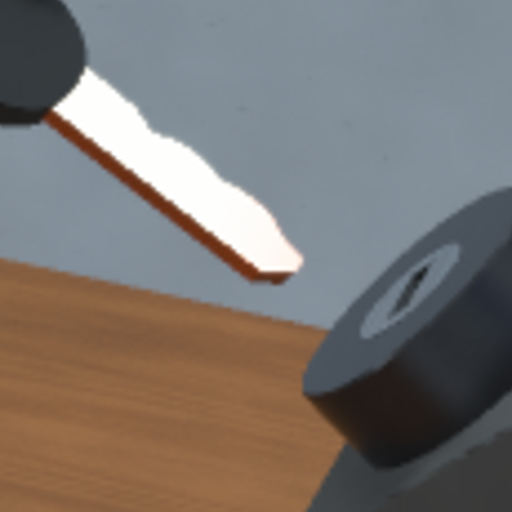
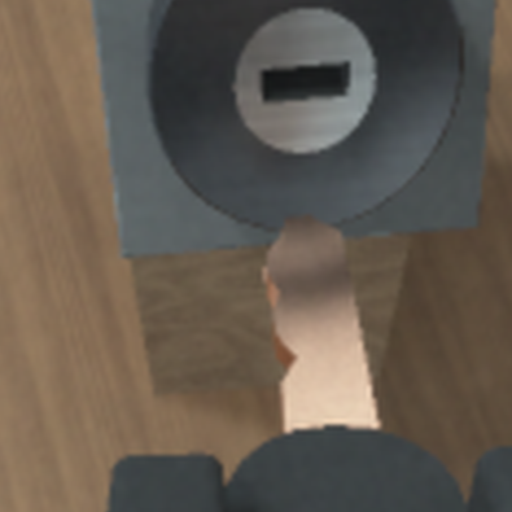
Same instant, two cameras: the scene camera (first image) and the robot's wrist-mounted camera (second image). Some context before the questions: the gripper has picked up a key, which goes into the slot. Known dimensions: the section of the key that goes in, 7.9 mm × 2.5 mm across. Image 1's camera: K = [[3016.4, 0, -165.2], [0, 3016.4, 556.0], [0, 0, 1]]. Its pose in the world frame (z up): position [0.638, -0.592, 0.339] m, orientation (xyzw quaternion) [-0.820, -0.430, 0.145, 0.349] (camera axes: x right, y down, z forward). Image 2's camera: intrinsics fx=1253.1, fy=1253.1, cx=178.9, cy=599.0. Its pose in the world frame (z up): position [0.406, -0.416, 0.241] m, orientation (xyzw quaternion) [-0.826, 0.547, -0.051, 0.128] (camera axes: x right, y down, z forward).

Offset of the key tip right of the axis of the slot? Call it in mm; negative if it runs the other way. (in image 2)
-4.1

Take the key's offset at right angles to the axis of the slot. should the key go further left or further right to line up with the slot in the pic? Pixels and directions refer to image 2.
further right

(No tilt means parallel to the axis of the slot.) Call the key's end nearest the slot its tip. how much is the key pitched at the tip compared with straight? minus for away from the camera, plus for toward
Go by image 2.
+10°

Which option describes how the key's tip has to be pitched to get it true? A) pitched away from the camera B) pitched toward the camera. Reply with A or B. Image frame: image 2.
A

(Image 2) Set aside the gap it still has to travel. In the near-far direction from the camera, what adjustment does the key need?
Move it nearer the camera.
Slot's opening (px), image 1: x=409, y=290
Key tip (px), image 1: x=292, y=271
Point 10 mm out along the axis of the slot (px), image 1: x=345, y=224
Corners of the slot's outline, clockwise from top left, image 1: x=412, y=274, x=434, y=260, x=407, y=307, x=385, y=321
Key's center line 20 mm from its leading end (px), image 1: x=147, y=158
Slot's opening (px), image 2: x=305, y=82
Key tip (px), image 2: x=297, y=226
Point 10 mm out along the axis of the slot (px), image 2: x=315, y=119
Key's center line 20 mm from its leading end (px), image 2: x=317, y=357
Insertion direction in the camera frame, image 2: [-0.02, -0.65, 0.76]
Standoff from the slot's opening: 8.5 mm
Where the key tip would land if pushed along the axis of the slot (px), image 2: x=289, y=191
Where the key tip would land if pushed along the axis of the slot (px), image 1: x=345, y=326

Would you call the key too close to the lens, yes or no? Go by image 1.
No

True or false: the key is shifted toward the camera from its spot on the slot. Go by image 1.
False

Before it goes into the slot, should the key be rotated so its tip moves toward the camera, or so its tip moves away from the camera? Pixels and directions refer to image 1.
It should be rotated so its tip moves away from the camera.
